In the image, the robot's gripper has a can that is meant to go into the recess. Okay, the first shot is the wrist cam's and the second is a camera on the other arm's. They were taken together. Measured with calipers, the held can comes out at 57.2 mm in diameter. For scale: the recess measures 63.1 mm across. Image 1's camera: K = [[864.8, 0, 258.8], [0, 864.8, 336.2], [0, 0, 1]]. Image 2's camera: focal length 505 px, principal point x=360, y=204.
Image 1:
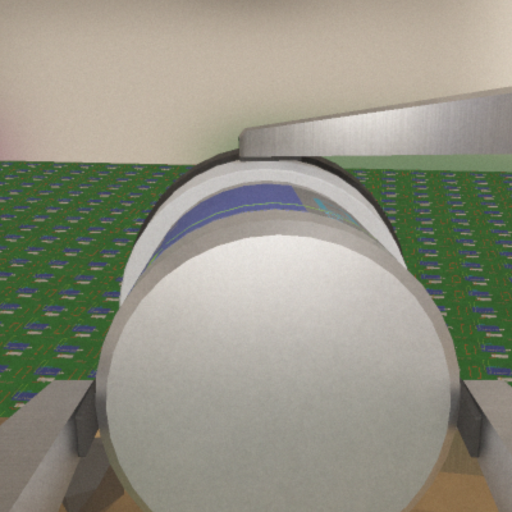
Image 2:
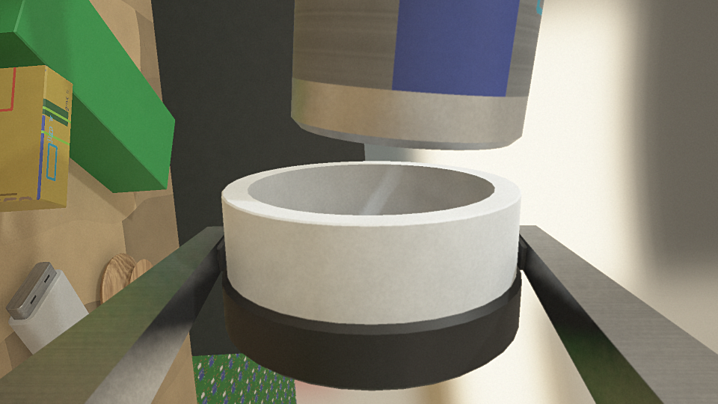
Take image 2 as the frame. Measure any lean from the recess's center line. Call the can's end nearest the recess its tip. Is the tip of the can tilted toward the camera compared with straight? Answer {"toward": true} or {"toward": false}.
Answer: {"toward": false}
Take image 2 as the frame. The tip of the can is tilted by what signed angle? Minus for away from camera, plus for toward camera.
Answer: -2°
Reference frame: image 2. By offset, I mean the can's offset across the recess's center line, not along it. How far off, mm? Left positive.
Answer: -8.6 mm
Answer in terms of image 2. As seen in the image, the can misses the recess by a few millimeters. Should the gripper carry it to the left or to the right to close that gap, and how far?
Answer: To the left, 8.6 mm
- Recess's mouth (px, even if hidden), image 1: x=265, y=317
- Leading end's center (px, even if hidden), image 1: x=266, y=300
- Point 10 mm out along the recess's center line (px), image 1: x=265, y=329
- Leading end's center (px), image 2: x=404, y=130
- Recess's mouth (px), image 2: x=370, y=183
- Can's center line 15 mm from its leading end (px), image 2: x=410, y=69
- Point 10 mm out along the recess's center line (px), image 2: x=370, y=145
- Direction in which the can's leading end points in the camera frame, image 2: [-0.07, 0.96, 0.28]
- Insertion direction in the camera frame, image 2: [0.01, 0.97, 0.24]
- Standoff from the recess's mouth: 13.8 mm
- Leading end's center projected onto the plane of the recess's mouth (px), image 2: x=403, y=184
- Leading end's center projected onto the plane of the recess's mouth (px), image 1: x=266, y=284
